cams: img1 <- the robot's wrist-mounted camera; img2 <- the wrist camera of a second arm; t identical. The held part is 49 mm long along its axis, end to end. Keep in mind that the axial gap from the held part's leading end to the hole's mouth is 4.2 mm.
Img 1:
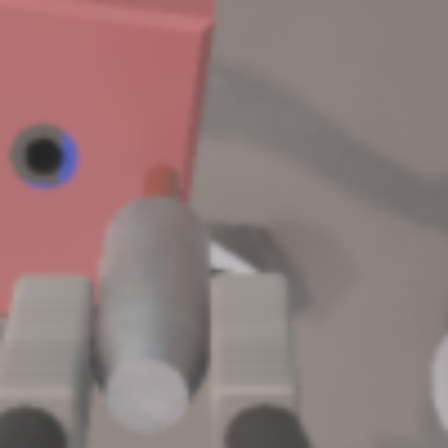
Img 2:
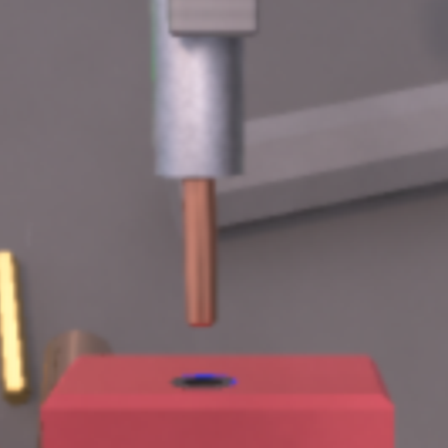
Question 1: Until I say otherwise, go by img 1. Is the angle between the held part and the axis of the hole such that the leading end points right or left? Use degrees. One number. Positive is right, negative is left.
0

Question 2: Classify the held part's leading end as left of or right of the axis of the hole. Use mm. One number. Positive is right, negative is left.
+13.2

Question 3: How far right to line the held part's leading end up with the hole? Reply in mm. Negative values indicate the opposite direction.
-13.2
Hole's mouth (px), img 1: [44, 156]
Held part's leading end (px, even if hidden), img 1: [162, 179]
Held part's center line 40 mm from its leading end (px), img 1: [150, 345]
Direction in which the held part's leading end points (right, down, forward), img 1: [0.02, -0.47, 0.88]
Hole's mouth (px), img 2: [203, 382]
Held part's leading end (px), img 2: [201, 325]
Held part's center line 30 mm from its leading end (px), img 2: [197, 66]
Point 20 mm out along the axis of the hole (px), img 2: [200, 202]
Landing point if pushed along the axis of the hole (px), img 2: [202, 358]
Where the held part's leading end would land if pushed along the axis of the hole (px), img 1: [162, 165]
